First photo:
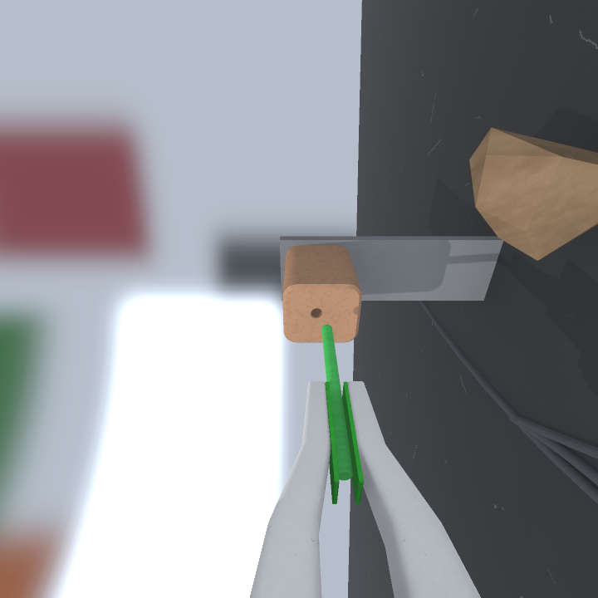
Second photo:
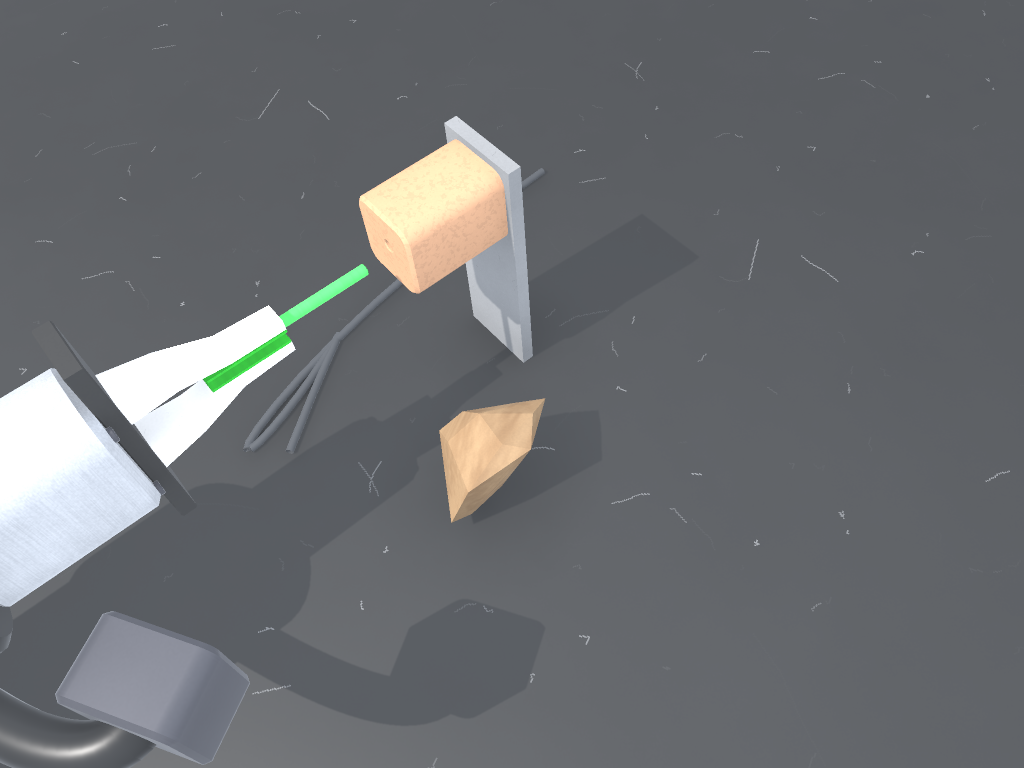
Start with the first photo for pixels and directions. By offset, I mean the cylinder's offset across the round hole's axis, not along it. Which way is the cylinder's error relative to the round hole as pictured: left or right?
Right
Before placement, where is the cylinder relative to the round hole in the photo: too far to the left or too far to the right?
It's too far to the right.
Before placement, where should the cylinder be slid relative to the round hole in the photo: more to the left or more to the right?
It should be slid more to the left.
